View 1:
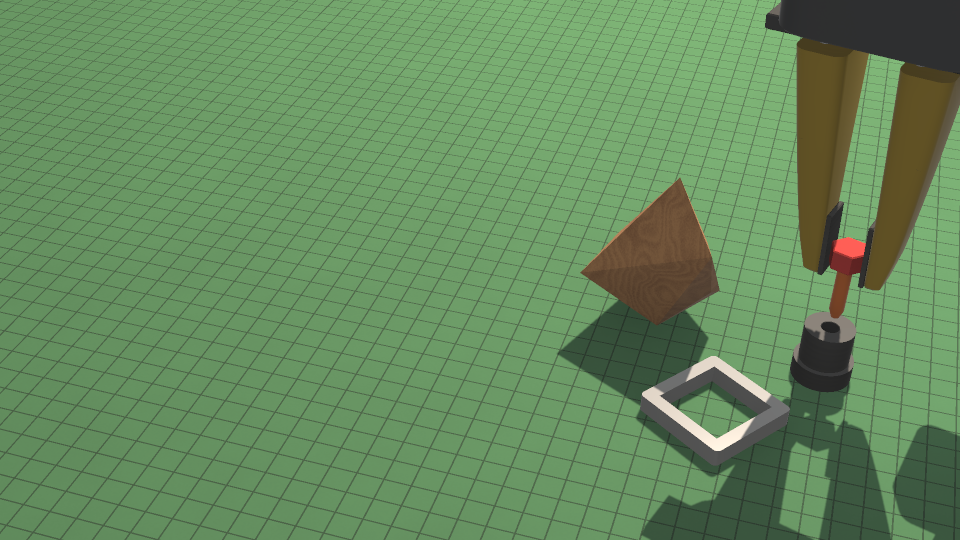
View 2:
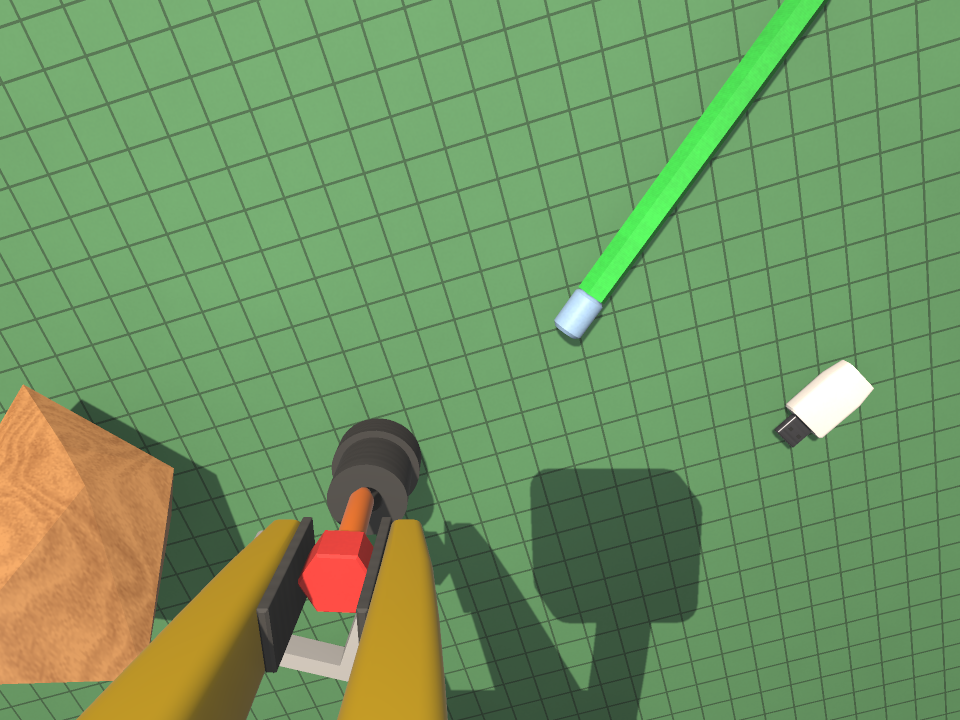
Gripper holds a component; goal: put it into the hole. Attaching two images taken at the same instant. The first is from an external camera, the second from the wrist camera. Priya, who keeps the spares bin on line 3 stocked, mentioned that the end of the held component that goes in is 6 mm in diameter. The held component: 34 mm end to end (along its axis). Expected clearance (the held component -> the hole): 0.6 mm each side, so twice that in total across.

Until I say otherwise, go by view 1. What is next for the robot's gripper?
Shift the component 1 mm to the left and 4 mm toward the viewer. Then slide it straight in.
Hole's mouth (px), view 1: x=830, y=327
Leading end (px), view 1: x=834, y=316
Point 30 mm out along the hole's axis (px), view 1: x=844, y=265
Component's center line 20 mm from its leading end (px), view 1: x=844, y=275
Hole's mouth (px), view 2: x=367, y=500
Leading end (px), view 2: x=363, y=493
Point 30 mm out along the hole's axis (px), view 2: x=345, y=579
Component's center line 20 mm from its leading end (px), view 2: x=349, y=542
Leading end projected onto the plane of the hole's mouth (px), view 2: x=365, y=486
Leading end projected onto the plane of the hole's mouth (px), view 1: x=833, y=322
